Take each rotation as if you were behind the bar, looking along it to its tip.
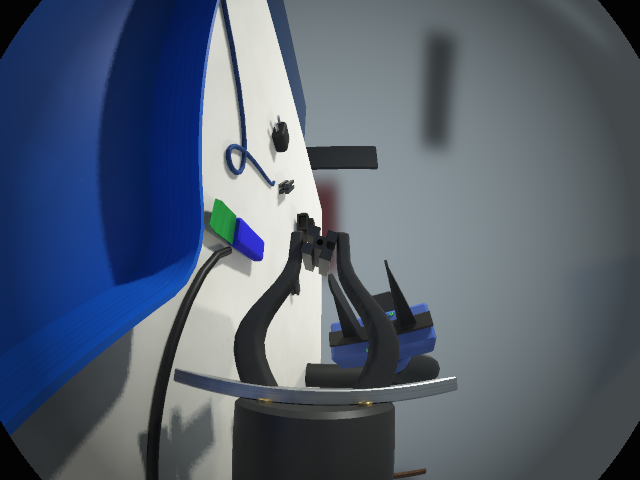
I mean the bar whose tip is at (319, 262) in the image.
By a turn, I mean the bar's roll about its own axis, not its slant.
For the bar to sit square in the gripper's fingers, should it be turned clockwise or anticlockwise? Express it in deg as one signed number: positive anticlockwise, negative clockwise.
16
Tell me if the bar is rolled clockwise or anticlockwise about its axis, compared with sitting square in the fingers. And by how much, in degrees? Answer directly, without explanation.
16° clockwise
